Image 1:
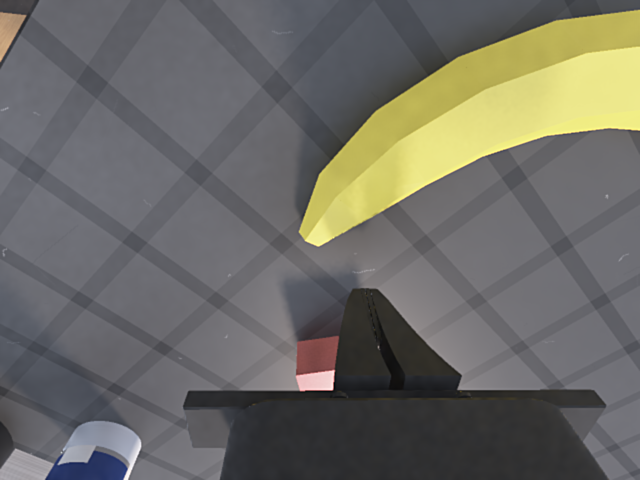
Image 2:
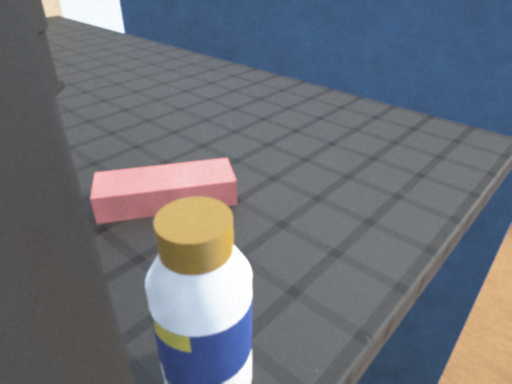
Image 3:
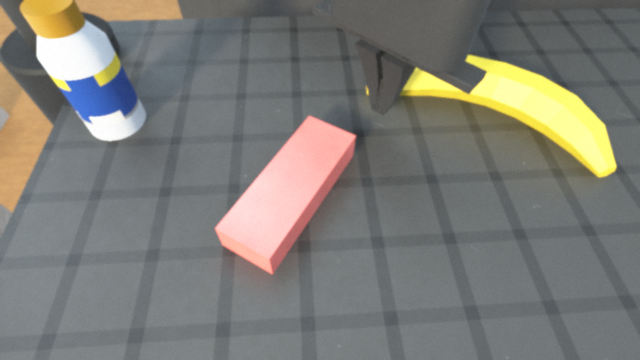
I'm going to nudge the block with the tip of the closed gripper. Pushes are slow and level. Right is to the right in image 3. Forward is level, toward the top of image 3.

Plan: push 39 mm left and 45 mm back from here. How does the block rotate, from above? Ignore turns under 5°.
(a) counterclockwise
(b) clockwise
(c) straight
c
